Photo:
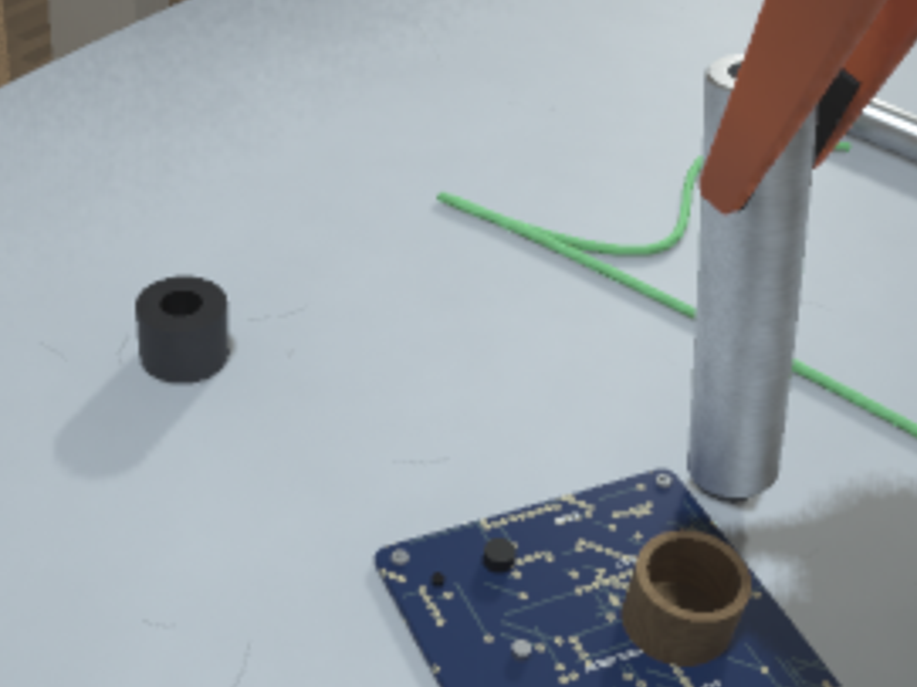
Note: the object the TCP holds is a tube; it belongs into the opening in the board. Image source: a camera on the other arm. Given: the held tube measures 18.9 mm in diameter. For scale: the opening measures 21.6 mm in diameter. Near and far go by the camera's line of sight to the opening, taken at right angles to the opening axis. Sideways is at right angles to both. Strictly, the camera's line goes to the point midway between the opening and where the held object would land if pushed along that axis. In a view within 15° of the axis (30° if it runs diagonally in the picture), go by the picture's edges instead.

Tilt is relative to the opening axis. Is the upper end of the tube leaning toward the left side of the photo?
Yes

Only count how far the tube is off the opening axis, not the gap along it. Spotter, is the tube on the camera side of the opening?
No

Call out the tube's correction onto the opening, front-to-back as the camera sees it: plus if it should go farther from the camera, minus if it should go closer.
-1.6 mm
